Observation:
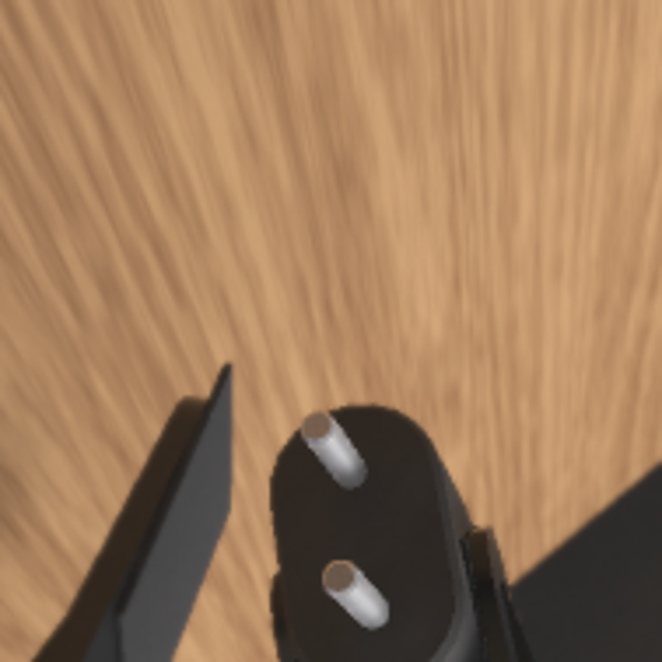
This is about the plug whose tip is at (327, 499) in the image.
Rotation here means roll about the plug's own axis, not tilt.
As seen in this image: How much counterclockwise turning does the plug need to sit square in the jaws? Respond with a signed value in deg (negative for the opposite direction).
-1

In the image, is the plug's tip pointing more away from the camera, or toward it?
Toward

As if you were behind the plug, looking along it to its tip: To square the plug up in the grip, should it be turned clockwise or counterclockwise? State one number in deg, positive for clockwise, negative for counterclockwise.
-1
